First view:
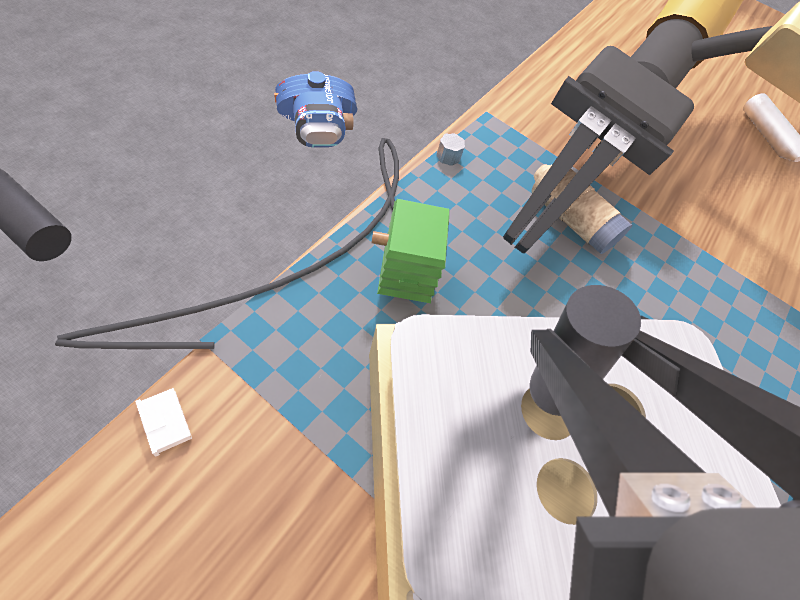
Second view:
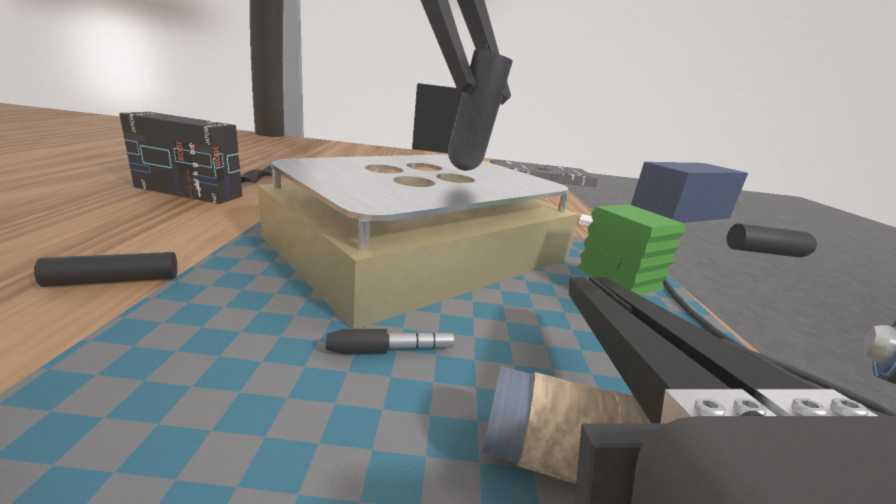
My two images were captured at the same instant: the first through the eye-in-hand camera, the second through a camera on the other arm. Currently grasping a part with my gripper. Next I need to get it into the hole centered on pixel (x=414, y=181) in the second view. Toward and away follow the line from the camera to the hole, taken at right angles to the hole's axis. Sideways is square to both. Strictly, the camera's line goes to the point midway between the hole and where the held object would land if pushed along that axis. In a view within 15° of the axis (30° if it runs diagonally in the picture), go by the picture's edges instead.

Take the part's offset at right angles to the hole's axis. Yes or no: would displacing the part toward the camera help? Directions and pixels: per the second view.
Yes

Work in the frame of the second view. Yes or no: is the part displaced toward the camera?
No

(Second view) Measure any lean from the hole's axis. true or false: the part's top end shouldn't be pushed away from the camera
true

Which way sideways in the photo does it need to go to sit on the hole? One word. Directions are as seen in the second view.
left

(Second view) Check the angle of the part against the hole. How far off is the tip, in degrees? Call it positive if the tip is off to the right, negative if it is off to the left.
-8.6°

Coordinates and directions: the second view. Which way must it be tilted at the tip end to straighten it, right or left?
right

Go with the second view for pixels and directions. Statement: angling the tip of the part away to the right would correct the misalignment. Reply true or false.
true
